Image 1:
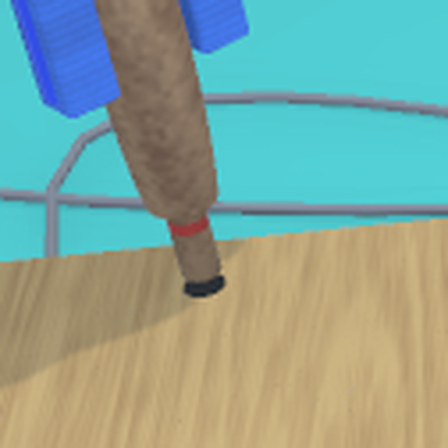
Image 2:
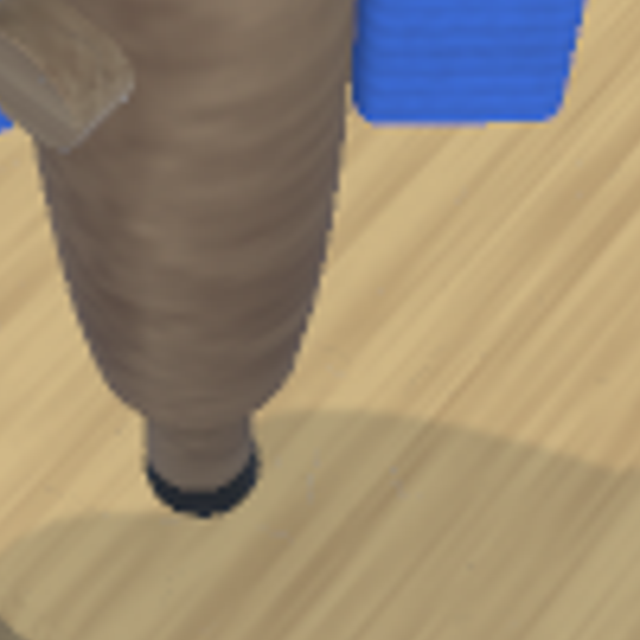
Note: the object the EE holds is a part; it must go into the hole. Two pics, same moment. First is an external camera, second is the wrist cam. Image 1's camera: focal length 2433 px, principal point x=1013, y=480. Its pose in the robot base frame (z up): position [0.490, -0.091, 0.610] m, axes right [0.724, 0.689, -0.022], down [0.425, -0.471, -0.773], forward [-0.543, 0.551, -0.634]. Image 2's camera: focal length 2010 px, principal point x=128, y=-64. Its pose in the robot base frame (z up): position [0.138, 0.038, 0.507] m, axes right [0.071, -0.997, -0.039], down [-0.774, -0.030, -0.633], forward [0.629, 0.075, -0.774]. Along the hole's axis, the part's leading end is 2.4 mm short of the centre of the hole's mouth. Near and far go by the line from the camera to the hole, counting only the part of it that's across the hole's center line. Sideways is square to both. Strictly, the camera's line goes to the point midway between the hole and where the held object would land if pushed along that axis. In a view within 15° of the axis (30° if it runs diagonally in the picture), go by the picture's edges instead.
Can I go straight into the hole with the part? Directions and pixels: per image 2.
Yes. It's lined up and straight, so slide it straight in.
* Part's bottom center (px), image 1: x=201, y=271
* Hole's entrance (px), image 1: x=204, y=285
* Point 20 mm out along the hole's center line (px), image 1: x=172, y=172
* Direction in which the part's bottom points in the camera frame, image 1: [0.02, 0.77, 0.63]
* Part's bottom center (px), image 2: x=198, y=441
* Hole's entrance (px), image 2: x=202, y=461
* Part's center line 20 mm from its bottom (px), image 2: x=192, y=257
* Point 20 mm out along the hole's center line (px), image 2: x=198, y=284
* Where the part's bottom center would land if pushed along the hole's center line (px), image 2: x=199, y=460
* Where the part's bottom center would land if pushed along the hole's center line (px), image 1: x=205, y=284

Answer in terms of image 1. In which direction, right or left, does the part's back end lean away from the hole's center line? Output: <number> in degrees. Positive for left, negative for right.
-0.1
